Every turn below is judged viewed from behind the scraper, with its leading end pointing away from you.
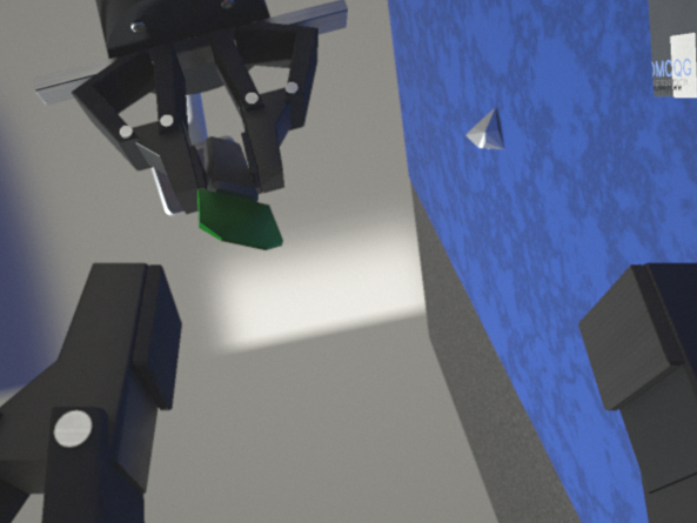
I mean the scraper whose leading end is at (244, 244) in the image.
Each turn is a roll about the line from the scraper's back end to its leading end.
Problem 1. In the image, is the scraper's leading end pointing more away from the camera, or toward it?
toward
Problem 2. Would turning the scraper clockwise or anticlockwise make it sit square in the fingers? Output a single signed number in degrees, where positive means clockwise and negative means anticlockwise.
30
